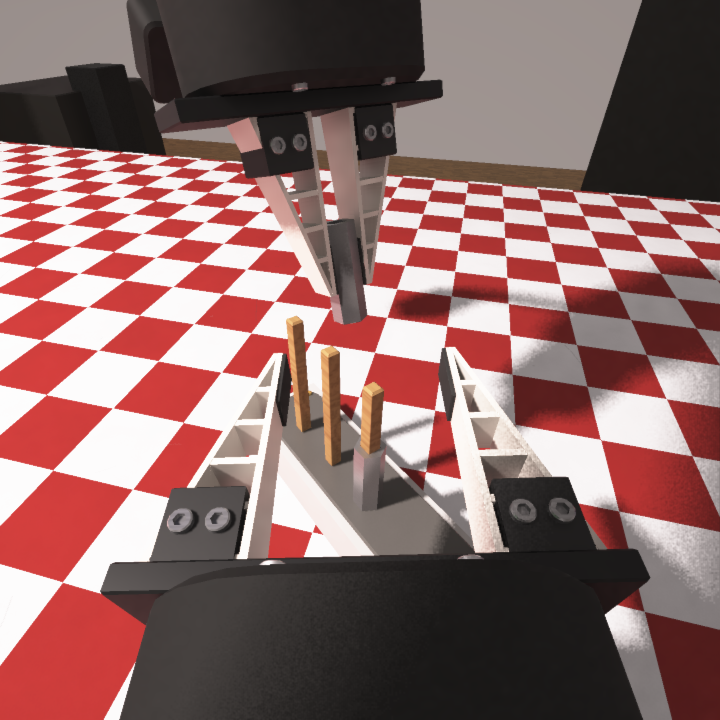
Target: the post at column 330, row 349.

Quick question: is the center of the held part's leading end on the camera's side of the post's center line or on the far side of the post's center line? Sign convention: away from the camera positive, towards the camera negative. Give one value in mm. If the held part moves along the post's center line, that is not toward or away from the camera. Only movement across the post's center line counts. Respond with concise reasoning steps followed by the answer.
Leading end at (350, 318), post at (330, 349)
Gap along the axis ≈ 11.9 mm
Pushed straight on, it lands at (350, 341)
Its miss has a component of 8.3 px away from the camera
Scale that way ≈ 1.36 px/mm
Offset = 8.3 / 1.36 = 6.1 mm
So: 6.1
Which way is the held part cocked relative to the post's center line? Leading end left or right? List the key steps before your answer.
Leading end at (350, 318)
30 mm back along its center line: (339, 247)
If it were straight, that would be at (351, 252)
The difference has a component of 11.5 px left
At about 2.57 px/mm, that's 11.5 / 2.57 = 4.5 mm
Its rear end leans asin(4.5 / 30) = 9° that way, so its leading end points right
So: Right
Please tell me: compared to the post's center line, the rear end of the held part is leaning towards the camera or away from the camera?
Away
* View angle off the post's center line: 53 degrees
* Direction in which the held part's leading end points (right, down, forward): [0.14, 0.89, 0.43]
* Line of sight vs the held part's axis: 70 degrees
